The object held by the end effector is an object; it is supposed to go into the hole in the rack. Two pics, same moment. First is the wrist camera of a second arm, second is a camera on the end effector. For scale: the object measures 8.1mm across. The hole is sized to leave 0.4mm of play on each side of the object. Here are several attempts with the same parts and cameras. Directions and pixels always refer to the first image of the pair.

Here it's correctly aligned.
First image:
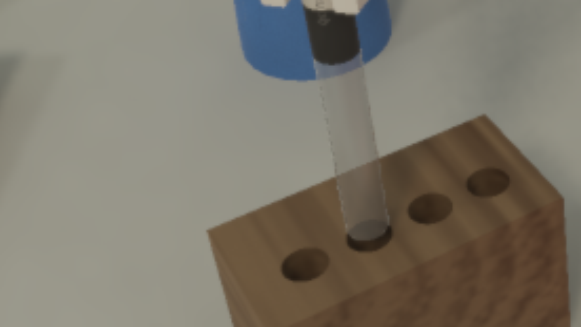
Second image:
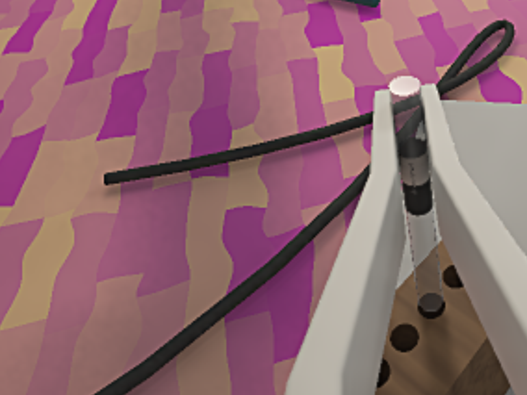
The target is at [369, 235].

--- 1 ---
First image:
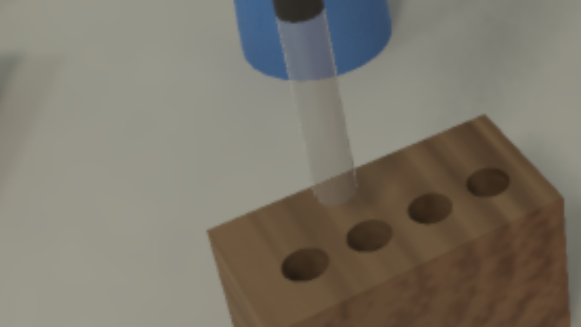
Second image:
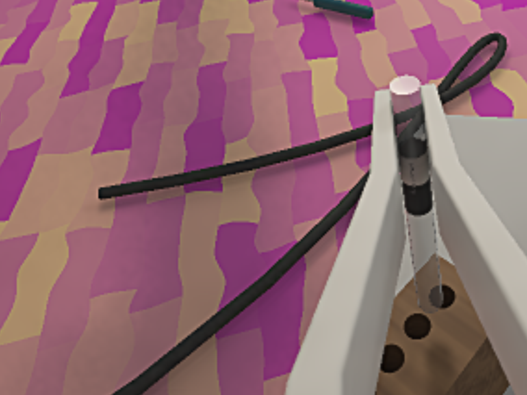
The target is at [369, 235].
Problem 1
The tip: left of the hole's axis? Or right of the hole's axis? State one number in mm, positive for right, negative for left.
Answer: -4.5

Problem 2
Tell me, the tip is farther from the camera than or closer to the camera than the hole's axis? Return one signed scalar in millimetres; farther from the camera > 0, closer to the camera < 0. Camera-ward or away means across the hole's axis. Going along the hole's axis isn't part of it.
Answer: +2.3

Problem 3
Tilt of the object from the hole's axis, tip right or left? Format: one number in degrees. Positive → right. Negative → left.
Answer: 0
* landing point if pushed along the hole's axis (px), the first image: [344, 232]

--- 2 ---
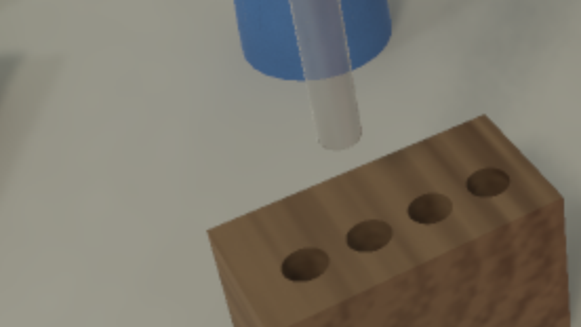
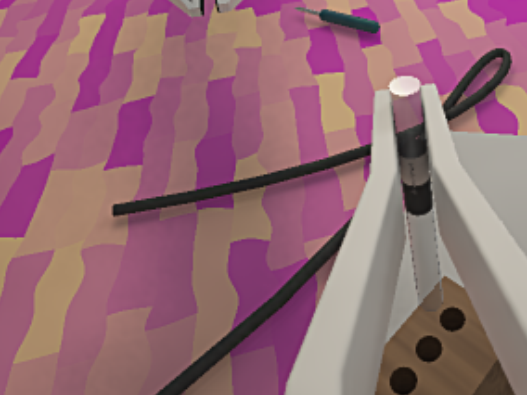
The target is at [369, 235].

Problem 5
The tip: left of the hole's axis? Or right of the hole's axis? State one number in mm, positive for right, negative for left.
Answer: -2.0

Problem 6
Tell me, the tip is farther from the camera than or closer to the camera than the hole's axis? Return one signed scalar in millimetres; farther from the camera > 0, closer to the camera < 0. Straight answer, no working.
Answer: +1.4

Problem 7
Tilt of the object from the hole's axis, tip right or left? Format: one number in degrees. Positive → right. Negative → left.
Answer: 0
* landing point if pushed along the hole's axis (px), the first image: [357, 233]

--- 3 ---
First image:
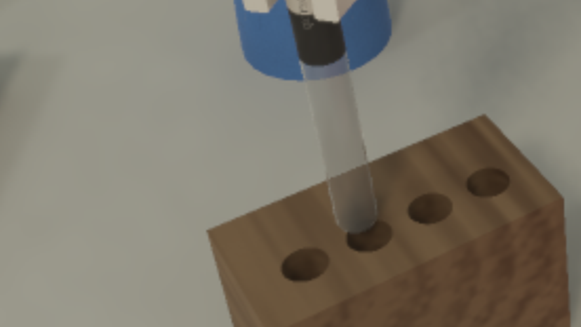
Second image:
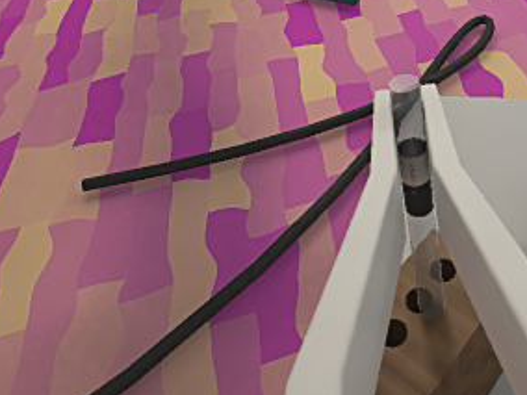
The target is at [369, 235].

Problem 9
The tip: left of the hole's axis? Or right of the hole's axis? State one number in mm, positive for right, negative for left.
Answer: -1.6

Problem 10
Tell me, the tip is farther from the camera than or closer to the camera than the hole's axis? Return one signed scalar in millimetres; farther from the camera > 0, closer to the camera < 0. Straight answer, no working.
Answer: +4.9

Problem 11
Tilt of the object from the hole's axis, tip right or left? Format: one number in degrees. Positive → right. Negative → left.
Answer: +1
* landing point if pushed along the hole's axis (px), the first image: [357, 220]
